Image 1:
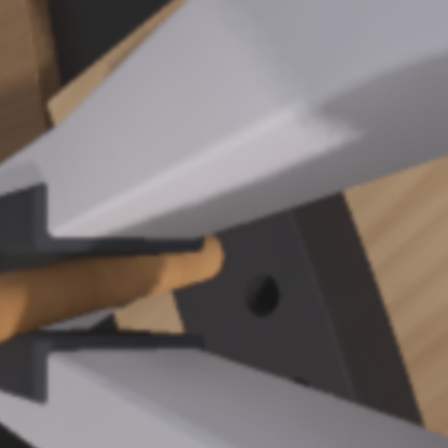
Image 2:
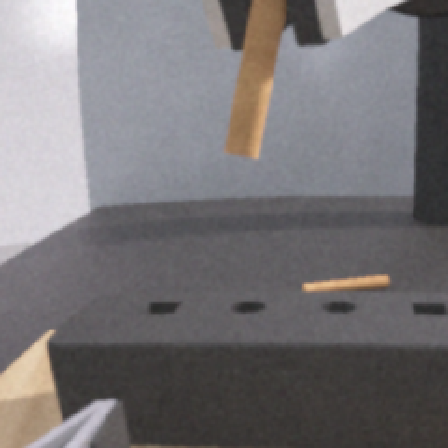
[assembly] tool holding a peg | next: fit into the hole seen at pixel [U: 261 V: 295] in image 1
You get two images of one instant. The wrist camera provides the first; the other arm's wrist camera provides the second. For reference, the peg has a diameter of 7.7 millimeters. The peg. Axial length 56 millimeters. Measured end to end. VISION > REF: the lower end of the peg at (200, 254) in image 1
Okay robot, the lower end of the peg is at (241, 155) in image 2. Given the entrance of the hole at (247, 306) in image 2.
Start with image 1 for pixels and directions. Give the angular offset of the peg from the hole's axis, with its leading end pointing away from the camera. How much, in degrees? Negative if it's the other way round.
8
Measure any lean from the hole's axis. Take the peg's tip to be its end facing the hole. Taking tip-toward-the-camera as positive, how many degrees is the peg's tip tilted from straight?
-8 degrees
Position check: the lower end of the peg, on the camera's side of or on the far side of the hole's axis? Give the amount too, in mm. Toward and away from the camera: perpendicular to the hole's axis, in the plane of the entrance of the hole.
camera's side, 10.2 mm
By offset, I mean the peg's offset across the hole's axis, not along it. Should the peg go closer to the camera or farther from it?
Farther
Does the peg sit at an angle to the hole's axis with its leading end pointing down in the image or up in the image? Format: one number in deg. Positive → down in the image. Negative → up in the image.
-9
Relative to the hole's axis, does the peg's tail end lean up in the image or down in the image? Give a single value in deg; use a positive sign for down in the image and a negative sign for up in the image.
9
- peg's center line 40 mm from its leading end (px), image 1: (43, 295)
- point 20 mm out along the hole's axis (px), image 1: (195, 296)
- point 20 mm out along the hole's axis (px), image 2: (243, 216)
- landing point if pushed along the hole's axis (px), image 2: (247, 290)
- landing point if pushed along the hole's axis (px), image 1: (308, 258)
